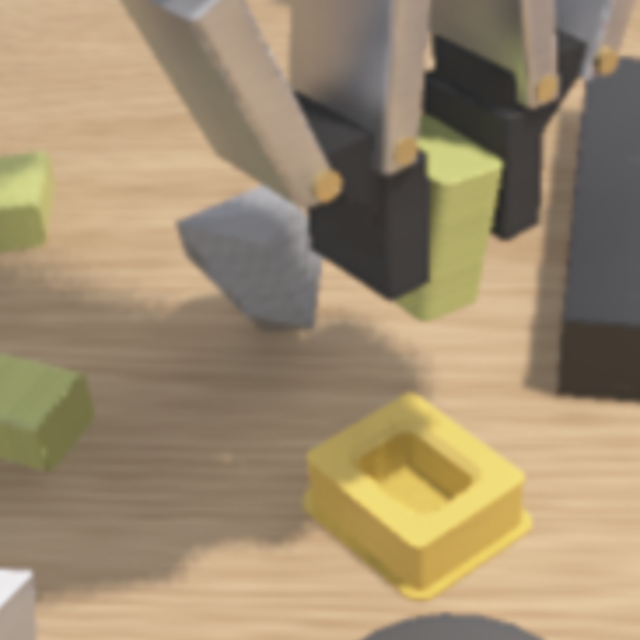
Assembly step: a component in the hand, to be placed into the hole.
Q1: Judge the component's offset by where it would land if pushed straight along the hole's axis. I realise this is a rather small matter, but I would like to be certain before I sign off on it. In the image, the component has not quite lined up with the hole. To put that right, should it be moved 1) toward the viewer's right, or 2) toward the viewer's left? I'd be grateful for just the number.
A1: 2
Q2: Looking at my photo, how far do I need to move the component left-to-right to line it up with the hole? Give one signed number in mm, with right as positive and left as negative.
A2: -1.1 mm
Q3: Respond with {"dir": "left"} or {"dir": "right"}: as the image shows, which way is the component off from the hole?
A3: {"dir": "right"}
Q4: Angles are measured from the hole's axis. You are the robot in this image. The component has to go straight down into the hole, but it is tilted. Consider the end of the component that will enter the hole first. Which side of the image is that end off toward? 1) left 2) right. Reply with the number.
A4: 1
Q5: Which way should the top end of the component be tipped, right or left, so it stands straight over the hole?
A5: It should be tipped left.
